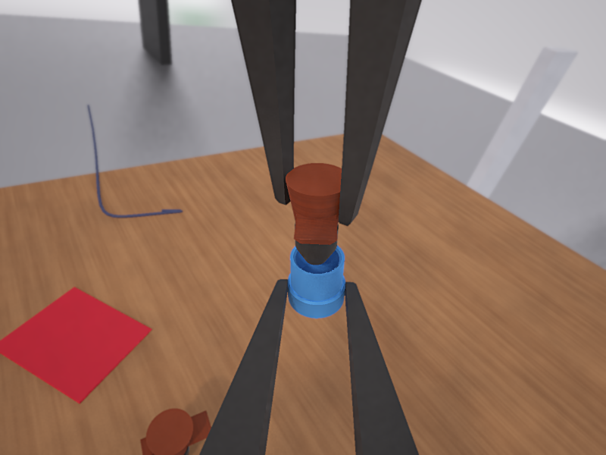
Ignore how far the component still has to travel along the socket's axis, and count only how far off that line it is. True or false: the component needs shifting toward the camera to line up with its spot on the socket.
False
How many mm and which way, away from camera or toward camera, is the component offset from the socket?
2 mm toward the camera.
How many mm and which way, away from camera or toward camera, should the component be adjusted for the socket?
2 mm away from the camera.
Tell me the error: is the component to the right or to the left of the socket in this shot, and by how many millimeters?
To the left, 1 millimeter
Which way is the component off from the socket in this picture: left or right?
left
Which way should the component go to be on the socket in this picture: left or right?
right
